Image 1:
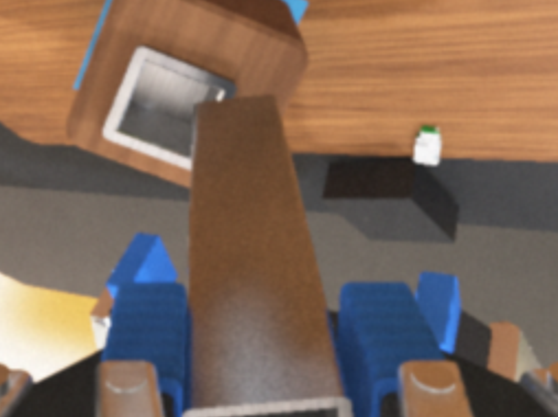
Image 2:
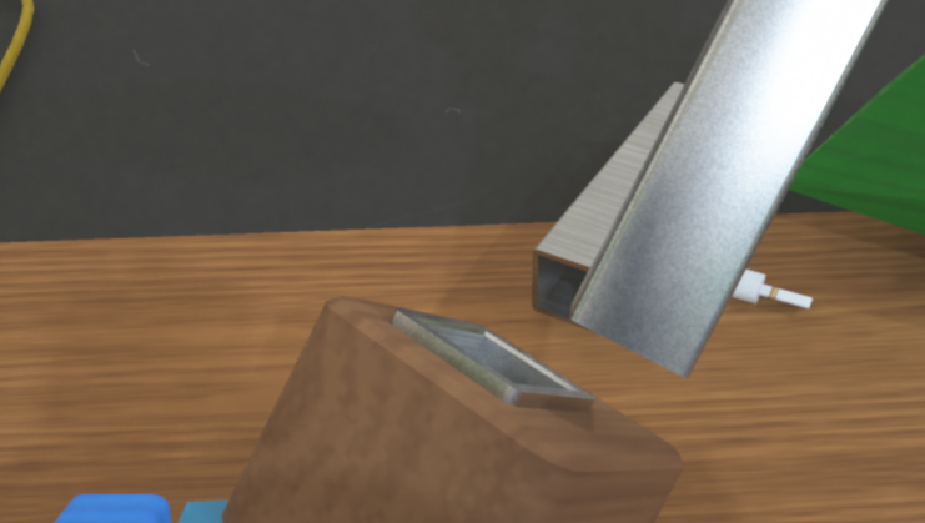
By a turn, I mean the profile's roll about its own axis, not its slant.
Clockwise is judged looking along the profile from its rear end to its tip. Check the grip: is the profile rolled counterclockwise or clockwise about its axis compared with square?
counterclockwise
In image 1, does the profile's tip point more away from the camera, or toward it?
away
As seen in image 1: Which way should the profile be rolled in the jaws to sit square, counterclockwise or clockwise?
clockwise
